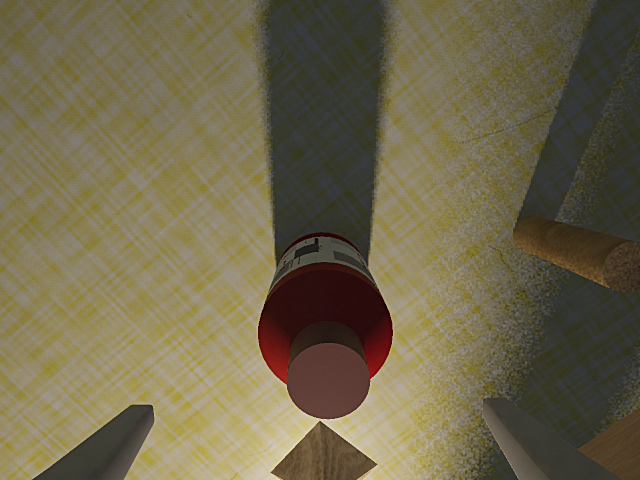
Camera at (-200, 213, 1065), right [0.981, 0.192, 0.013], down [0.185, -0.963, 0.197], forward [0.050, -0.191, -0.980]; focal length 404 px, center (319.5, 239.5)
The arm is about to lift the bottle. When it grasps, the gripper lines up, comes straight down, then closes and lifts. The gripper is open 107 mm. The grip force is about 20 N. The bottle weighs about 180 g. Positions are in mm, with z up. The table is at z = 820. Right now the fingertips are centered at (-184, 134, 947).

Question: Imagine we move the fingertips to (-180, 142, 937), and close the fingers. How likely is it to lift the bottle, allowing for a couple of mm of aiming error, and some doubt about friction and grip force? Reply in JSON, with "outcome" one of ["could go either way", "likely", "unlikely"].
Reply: {"outcome": "likely"}

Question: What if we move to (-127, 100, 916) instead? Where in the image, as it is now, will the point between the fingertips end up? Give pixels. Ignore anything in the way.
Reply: (435, 459)

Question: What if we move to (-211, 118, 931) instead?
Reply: (237, 409)

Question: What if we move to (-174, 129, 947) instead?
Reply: (344, 428)

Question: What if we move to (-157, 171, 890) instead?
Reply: (391, 270)

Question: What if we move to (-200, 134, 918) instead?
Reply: (278, 358)

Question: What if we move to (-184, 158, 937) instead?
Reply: (331, 331)

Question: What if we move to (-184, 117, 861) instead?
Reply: (311, 341)
